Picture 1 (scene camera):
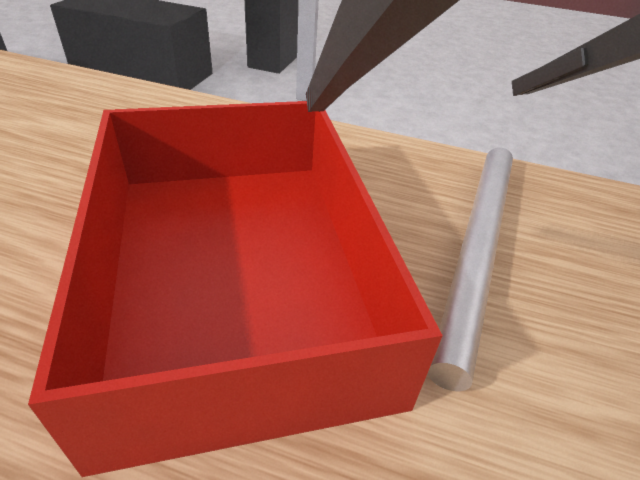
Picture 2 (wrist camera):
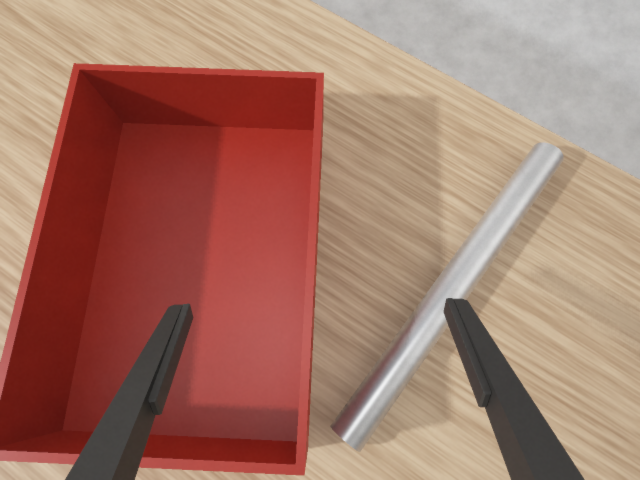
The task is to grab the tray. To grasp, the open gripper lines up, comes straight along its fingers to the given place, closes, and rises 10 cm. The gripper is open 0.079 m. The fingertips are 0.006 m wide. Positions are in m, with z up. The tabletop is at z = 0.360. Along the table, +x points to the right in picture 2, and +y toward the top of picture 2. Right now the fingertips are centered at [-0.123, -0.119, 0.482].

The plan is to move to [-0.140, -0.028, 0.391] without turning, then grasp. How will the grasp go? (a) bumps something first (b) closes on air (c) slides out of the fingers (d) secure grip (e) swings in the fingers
d

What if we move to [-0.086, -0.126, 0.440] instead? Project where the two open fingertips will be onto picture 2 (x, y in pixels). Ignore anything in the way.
[312, 340] and [507, 335]

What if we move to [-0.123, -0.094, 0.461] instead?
[213, 250] and [422, 245]
